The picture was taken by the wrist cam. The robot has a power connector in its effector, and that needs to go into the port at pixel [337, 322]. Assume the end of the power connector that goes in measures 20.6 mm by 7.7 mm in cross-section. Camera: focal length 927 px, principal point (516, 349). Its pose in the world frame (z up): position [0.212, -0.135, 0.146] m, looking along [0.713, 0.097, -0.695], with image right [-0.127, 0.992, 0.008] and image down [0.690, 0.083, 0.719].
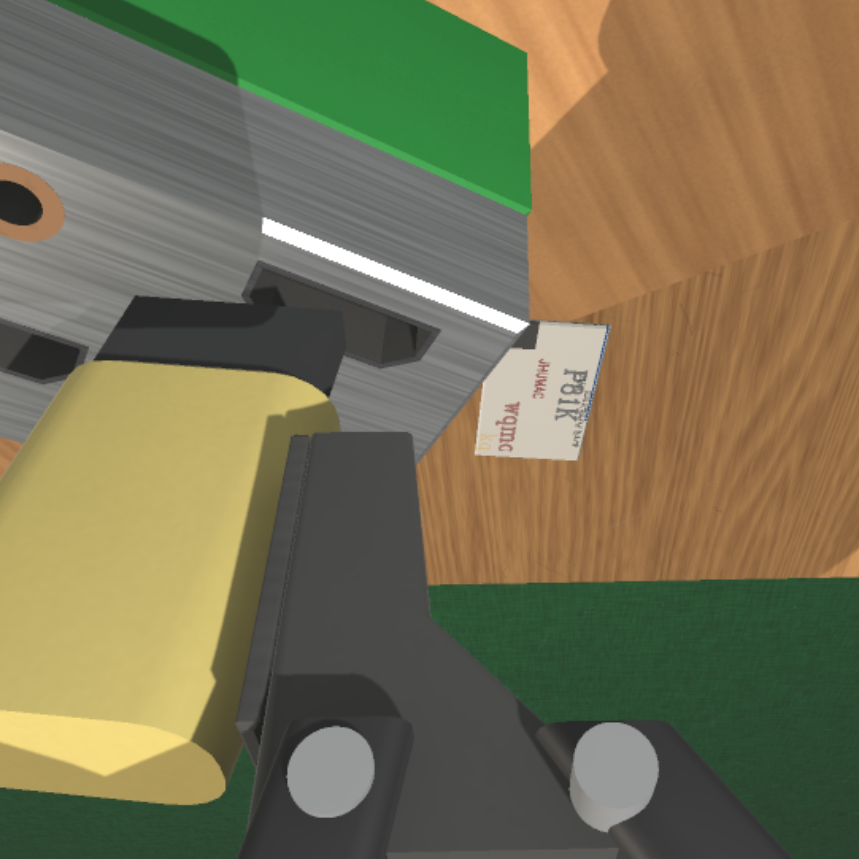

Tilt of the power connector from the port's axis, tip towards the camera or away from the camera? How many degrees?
away, 3°
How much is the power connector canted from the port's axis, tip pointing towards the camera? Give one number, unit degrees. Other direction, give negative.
-3
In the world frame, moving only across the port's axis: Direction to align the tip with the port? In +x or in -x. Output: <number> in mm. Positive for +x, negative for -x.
10
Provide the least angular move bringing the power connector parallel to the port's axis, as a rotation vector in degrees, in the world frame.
[-6, 4, 0]
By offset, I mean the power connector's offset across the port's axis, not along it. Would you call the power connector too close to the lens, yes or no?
Yes
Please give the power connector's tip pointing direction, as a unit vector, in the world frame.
[0.07, 0.10, -0.99]
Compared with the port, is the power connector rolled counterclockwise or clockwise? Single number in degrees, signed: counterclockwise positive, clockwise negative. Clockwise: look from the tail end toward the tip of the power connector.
28
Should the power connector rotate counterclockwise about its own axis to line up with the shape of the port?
no
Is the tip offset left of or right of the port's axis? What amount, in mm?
left, 9 mm
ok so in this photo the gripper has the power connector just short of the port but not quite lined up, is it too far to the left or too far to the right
too far to the left
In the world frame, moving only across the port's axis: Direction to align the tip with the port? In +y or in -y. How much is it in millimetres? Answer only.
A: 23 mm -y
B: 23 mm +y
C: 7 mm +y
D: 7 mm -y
C
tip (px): (245, 331)
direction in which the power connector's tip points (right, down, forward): [0.09, -0.65, 0.75]
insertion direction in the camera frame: [-0.01, -0.72, 0.69]
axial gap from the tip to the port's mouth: 13 mm
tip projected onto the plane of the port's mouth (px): (267, 250)
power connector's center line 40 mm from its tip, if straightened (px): (134, 732)
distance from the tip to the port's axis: 13 mm
